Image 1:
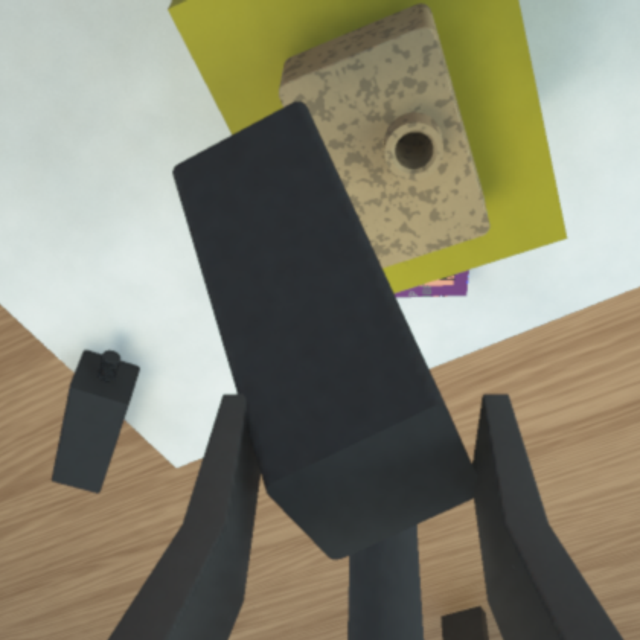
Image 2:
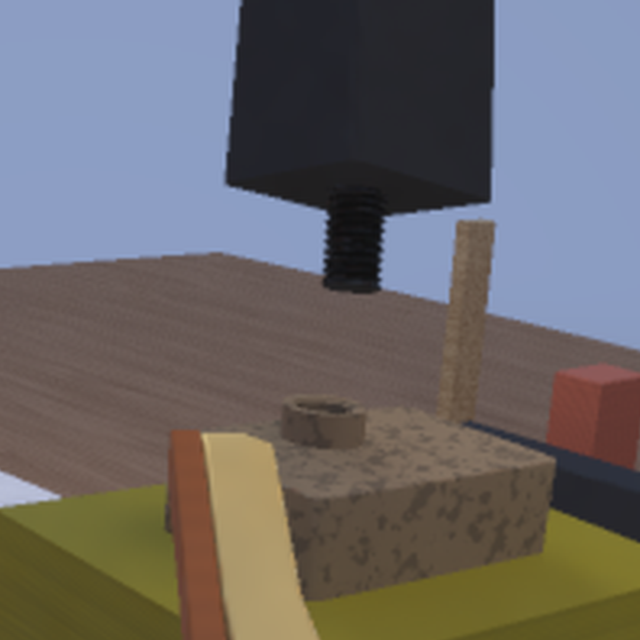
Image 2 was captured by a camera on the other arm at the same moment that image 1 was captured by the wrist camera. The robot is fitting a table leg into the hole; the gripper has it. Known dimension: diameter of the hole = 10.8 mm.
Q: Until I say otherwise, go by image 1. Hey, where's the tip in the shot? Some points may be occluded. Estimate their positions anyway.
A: (253, 154)
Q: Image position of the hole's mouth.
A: (414, 152)
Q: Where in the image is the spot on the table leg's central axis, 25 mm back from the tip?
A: (276, 215)
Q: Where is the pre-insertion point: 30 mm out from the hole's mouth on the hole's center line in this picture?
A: (419, 207)
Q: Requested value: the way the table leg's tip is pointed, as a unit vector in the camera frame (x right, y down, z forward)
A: [-0.29, -0.77, 0.57]
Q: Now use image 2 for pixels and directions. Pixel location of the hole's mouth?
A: (324, 404)
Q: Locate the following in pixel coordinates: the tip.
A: (351, 288)
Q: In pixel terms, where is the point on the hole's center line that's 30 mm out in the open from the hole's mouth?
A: (338, 249)
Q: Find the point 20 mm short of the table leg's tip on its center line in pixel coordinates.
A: (358, 167)
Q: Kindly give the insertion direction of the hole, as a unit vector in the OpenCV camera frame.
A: [-0.05, 0.95, 0.31]
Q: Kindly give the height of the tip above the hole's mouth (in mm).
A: 29.4
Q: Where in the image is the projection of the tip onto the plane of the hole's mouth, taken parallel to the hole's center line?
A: (334, 465)
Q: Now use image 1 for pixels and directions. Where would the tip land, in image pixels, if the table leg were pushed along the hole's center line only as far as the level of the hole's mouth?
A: (264, 103)
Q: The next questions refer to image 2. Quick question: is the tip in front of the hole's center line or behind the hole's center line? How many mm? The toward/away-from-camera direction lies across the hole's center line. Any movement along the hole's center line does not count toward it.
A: 42.3 mm in front
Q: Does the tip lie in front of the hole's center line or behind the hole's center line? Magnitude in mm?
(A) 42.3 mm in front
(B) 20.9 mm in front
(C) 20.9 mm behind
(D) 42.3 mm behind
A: A
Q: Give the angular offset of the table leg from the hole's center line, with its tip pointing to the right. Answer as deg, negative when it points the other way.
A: 1
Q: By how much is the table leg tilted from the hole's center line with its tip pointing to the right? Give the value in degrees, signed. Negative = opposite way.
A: 1
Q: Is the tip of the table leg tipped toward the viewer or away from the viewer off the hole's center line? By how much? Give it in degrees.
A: 18° toward
